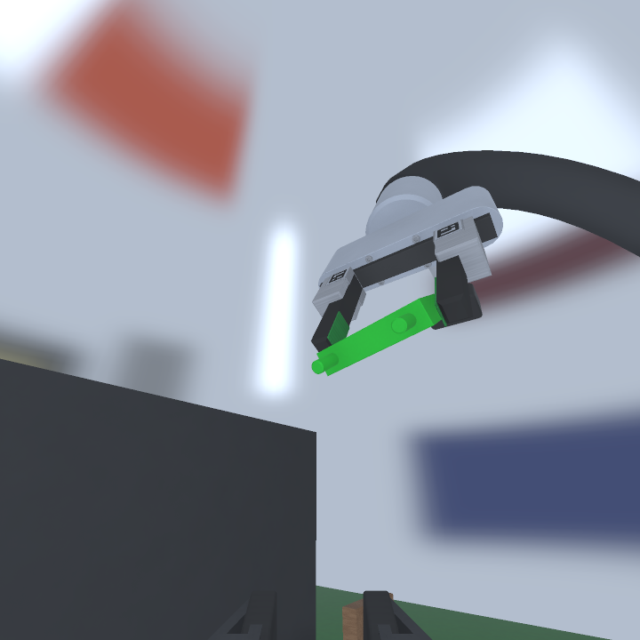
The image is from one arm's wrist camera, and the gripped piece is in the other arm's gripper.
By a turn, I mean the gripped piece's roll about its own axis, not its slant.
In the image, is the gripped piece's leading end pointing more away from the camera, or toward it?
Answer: Toward
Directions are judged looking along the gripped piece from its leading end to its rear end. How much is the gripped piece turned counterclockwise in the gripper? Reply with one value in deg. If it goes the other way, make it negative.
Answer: 10.4
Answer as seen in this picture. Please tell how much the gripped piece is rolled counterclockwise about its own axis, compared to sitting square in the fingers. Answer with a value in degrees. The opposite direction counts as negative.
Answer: 10.4
